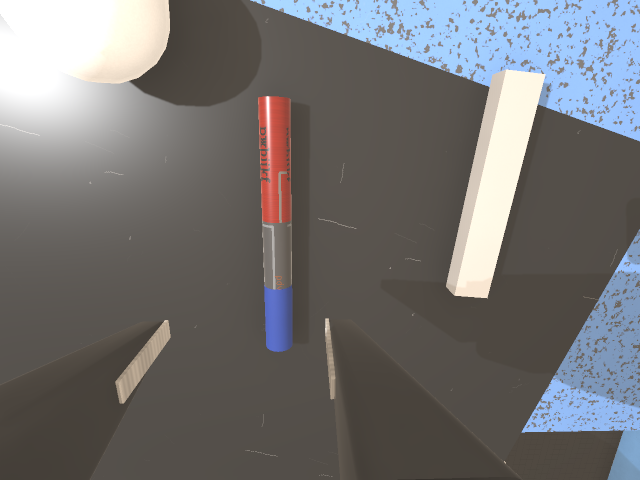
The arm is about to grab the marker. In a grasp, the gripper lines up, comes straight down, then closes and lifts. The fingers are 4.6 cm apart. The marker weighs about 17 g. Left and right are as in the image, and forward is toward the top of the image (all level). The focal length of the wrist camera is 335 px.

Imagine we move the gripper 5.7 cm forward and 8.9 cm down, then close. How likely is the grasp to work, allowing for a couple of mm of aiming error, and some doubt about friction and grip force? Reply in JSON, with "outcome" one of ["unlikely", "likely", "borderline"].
{"outcome": "borderline"}
